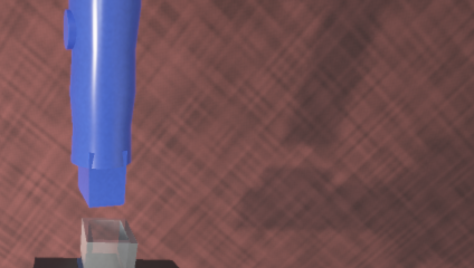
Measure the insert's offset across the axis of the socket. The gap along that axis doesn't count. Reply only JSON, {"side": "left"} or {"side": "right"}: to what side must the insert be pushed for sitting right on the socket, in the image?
{"side": "right"}
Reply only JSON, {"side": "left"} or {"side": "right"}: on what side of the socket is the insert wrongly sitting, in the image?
{"side": "left"}
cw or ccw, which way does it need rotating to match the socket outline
cw
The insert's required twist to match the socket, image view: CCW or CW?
CW
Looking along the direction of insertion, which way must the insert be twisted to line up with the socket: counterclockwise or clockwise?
clockwise
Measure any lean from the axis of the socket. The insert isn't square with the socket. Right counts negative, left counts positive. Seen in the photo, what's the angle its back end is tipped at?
3°
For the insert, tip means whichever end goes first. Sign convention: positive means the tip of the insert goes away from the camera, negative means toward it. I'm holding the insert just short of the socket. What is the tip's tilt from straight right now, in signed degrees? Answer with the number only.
3
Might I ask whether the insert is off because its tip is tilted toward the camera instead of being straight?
No
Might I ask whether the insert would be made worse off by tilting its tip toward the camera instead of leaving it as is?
No
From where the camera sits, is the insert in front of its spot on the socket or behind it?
in front
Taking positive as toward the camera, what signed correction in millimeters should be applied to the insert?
-3 mm
